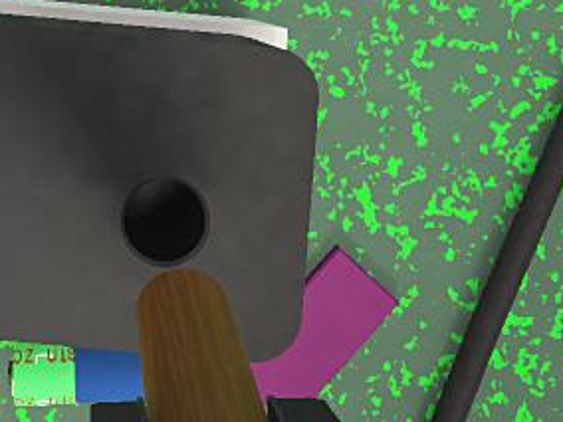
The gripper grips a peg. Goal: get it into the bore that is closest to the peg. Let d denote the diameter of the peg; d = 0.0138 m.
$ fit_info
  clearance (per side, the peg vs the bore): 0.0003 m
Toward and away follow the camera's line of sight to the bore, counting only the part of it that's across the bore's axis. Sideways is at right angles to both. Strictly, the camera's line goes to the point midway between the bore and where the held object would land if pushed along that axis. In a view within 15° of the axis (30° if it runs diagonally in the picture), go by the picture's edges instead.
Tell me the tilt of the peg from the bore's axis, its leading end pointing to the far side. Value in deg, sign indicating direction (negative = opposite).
-4

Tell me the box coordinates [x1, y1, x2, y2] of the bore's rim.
[124, 180, 206, 263]

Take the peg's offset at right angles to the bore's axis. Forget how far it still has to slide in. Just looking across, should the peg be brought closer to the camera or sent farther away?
closer

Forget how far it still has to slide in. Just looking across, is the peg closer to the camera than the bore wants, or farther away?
farther away

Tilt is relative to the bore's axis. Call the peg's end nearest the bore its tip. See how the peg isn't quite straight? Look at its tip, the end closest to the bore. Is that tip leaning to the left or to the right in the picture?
Right

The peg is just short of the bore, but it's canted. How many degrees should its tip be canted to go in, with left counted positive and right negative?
+5°

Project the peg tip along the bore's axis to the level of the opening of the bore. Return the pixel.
(162, 256)

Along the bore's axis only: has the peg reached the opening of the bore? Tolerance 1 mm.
No

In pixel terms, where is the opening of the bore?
(165, 221)

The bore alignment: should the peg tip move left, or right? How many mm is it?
Right, 3 mm

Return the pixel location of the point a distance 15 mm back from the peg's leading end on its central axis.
(195, 369)

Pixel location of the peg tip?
(181, 307)

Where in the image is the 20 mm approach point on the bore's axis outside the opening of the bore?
(184, 265)
